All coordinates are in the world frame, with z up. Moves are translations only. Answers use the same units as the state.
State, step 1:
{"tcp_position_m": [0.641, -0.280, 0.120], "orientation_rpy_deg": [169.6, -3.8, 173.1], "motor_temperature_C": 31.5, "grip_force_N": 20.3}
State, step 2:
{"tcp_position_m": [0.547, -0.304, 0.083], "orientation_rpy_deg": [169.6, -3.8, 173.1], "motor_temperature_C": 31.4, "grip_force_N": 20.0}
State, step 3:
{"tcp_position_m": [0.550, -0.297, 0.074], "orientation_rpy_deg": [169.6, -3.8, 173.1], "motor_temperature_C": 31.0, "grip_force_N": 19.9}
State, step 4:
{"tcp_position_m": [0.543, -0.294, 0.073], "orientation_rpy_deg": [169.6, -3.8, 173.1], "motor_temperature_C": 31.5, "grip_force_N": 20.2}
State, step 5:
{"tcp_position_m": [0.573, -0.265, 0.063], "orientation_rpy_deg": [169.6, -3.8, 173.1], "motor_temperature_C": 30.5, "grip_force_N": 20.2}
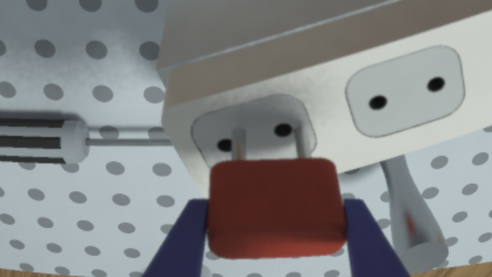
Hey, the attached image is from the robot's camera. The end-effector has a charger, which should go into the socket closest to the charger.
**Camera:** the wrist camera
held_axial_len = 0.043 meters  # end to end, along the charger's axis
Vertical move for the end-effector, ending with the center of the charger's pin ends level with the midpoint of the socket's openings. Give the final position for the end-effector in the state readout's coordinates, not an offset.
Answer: [0.573, -0.265, 0.060]
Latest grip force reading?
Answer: 20.2 N
